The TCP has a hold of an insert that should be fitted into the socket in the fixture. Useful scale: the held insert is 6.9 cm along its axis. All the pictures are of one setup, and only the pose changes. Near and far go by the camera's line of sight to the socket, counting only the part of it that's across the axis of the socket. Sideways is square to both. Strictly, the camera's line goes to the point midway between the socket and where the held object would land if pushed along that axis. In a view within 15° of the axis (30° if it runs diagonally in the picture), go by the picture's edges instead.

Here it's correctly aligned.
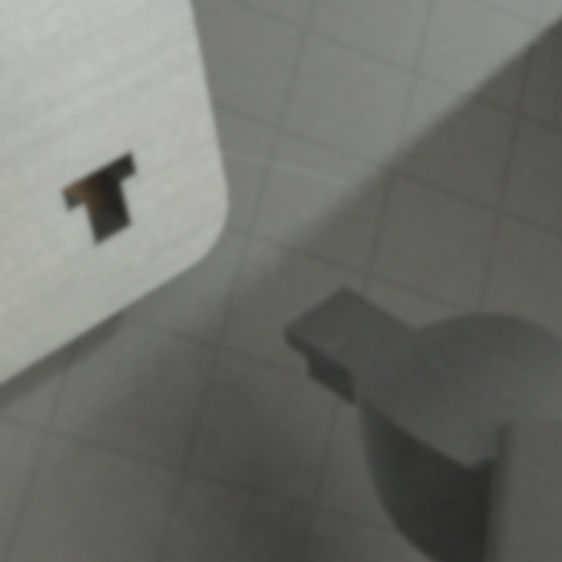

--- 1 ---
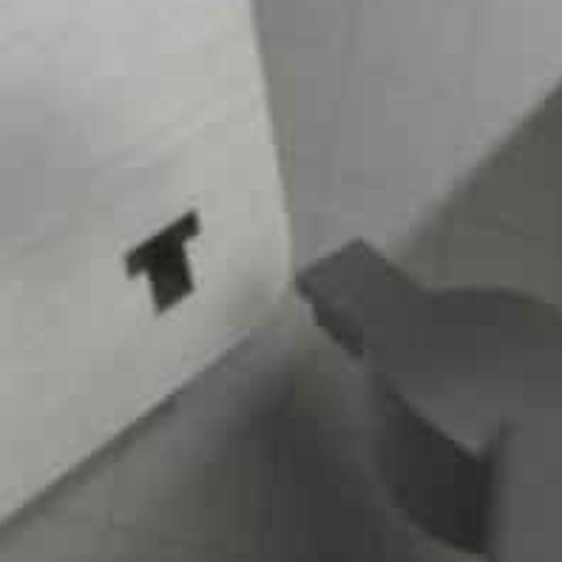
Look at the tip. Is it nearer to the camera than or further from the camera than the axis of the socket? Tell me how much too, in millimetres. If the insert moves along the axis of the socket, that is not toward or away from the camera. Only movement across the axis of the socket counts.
6.7 mm further
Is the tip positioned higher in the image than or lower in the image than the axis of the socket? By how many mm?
5.6 mm higher
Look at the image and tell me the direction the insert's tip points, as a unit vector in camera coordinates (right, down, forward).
[-0.73, -0.54, 0.42]
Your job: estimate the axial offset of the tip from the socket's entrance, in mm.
12.3
